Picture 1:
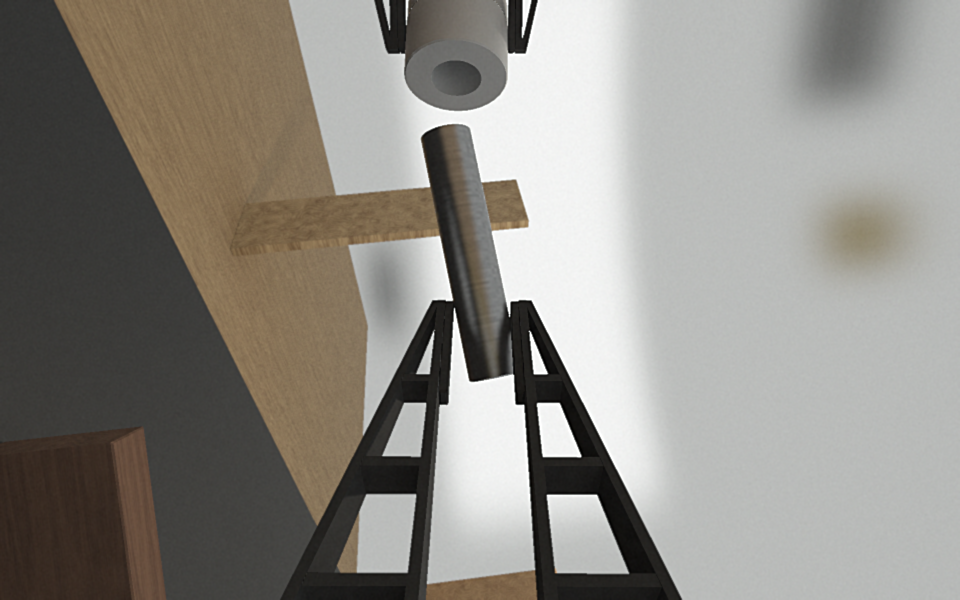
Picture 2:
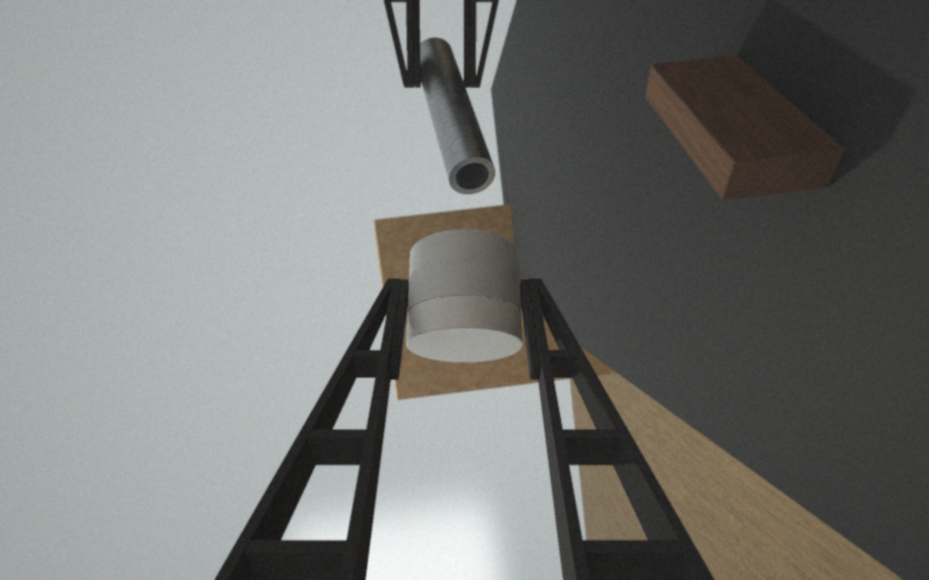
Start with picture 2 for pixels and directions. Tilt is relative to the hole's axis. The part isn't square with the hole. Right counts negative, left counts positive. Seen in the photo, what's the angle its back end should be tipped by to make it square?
-11.7°
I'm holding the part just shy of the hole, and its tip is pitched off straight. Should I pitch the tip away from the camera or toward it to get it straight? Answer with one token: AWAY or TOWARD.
AWAY
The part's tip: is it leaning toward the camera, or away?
toward
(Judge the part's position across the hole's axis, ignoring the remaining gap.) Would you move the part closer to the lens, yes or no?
No
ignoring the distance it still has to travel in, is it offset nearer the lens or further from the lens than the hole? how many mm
nearer the lens, 4.3 mm
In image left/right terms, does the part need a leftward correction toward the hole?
Yes
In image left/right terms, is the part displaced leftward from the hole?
No
